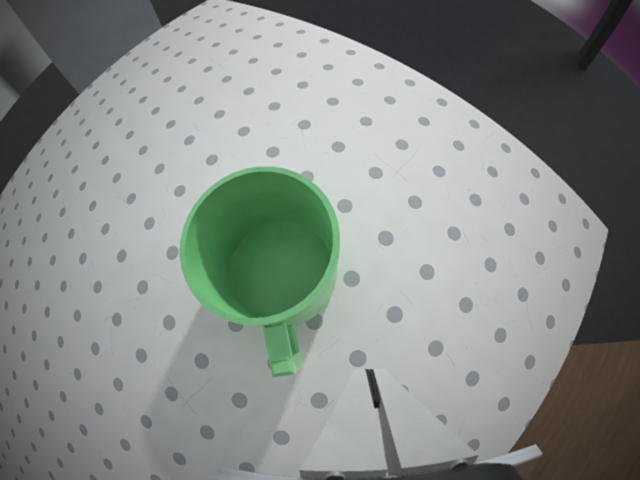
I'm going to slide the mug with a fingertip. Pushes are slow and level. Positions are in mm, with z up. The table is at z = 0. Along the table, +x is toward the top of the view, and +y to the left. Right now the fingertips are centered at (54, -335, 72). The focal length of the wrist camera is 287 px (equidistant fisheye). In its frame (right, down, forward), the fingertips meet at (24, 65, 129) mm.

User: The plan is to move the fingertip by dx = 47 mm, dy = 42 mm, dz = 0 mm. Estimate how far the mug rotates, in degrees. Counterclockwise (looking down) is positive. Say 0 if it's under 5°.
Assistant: 0

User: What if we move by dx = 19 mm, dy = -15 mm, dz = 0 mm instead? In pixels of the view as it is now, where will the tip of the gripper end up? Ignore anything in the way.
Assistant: (398, 332)

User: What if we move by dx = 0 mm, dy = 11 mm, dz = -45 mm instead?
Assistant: (343, 363)
